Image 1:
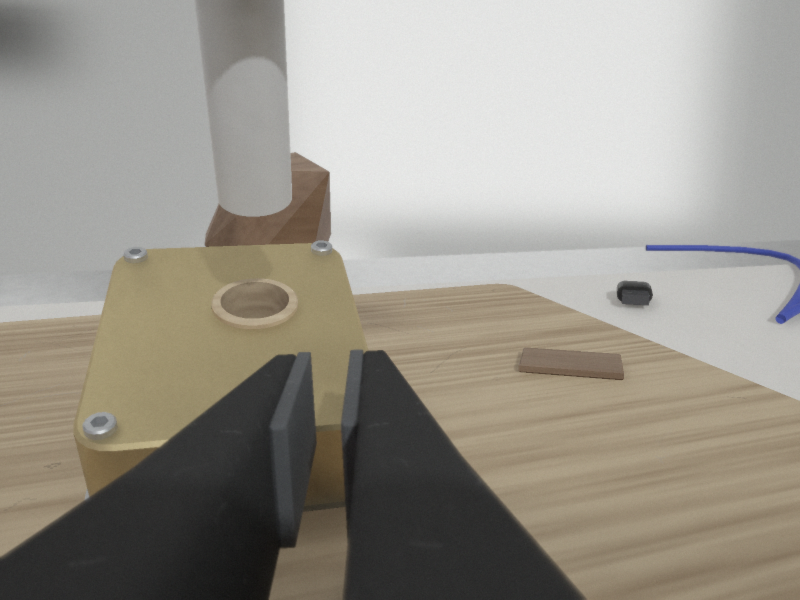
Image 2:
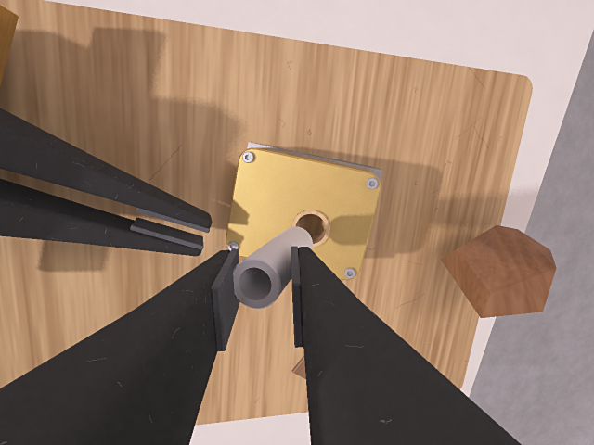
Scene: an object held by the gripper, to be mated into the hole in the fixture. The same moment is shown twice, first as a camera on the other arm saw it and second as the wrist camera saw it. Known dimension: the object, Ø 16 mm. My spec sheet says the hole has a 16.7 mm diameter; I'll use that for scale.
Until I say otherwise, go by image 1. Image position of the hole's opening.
(255, 299)

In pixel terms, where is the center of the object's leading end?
(255, 197)

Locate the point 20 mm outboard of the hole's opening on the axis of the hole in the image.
(251, 227)

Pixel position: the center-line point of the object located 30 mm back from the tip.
(244, 61)

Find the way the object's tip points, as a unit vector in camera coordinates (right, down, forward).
[-0.06, 0.78, 0.63]

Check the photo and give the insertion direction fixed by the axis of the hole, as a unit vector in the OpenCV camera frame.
[-0.07, 0.84, 0.54]

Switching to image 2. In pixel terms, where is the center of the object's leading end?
(295, 243)

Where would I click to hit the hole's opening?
(310, 229)

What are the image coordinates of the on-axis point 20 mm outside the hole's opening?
(307, 238)

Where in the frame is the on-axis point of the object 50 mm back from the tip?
(263, 275)

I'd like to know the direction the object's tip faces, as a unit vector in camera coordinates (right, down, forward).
[0.19, -0.15, 0.97]

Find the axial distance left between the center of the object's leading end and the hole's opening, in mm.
29.8 mm

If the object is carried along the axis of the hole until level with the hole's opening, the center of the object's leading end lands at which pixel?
(301, 229)

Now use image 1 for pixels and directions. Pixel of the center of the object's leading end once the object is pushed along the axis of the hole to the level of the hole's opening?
(260, 309)

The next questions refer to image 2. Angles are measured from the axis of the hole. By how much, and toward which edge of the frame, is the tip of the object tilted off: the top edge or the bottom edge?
3° toward the bottom edge

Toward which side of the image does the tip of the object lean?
Right

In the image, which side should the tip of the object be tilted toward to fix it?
Left
